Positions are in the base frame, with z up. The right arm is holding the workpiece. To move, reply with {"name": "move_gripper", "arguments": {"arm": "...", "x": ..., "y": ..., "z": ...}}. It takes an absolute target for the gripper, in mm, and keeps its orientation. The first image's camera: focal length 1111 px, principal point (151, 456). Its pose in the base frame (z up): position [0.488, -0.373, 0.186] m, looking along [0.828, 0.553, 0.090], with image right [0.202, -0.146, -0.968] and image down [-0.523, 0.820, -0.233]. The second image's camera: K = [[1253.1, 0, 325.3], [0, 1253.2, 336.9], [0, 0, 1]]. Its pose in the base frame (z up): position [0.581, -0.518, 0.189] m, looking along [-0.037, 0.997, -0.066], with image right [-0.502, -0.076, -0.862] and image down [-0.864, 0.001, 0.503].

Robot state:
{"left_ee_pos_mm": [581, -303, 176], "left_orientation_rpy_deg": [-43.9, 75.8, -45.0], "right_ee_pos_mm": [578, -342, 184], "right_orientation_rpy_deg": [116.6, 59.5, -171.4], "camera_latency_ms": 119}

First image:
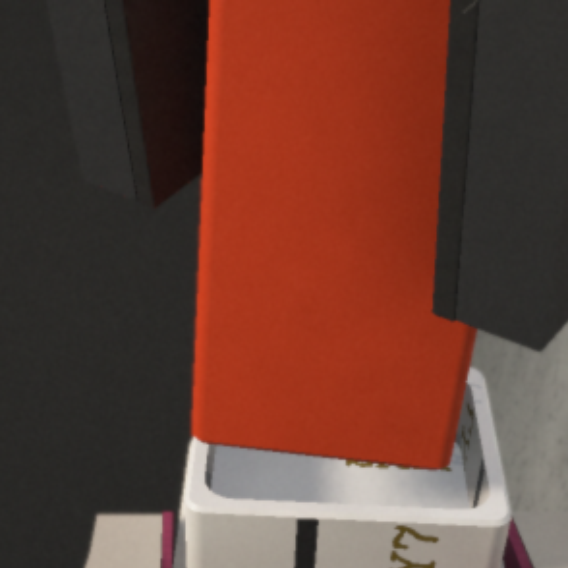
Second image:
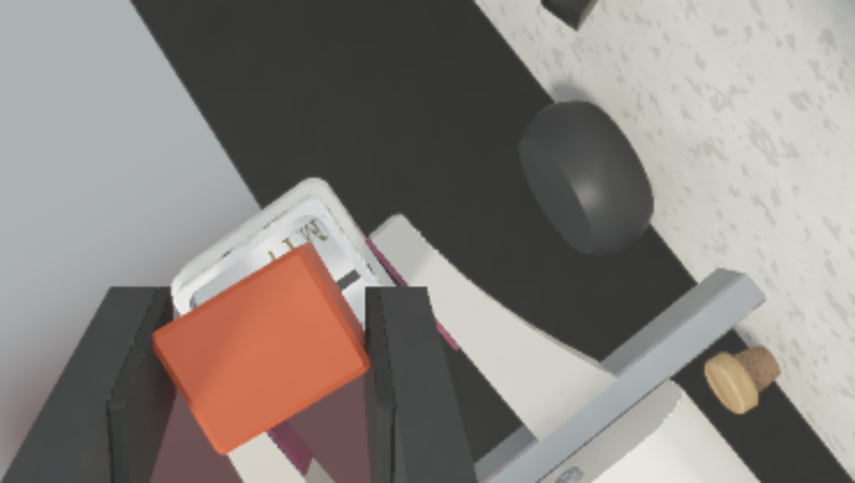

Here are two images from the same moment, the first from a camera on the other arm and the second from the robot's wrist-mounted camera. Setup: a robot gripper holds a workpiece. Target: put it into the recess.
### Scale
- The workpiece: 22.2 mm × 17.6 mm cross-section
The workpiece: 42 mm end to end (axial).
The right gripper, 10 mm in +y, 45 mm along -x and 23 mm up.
{"name": "move_gripper", "arguments": {"arm": "right", "x": 533, "y": -332, "z": 207}}
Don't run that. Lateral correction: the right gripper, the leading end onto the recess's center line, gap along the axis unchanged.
{"name": "move_gripper", "arguments": {"arm": "right", "x": 579, "y": -343, "z": 182}}
